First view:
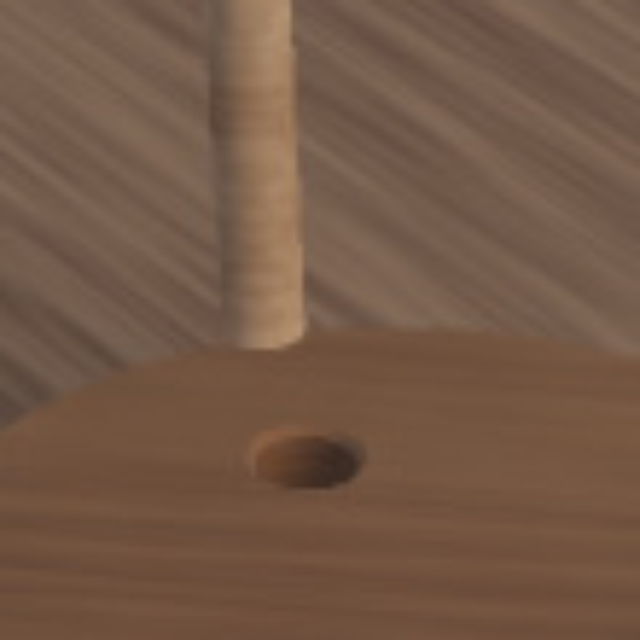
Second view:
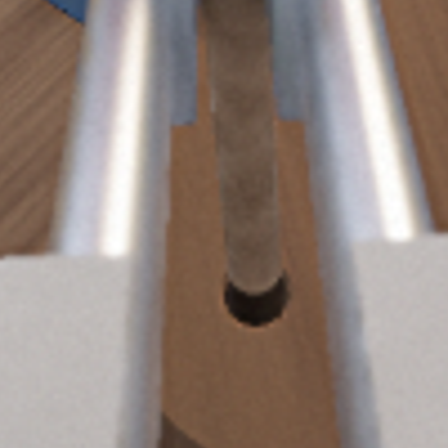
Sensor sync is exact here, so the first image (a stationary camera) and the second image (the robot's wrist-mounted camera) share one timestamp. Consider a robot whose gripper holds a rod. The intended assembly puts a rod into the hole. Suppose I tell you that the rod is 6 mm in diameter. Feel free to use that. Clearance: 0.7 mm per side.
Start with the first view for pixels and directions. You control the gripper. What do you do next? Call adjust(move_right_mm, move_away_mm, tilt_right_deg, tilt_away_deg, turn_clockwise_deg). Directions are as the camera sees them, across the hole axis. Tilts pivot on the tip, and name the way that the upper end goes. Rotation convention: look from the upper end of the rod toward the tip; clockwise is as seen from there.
adjust(3.1, -1.0, 2, -2, 0)
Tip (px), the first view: (262, 329)
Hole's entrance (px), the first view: (305, 456)
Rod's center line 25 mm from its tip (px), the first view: (247, 15)
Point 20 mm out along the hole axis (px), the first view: (306, 217)
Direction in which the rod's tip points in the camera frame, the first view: [0.08, 0.92, 0.37]
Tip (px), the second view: (254, 266)
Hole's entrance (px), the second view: (255, 292)
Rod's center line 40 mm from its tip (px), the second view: (236, 28)
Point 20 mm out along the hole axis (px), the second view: (253, 183)
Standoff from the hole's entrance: 10.1 mm
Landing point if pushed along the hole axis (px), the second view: (256, 319)
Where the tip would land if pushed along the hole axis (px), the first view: (262, 448)
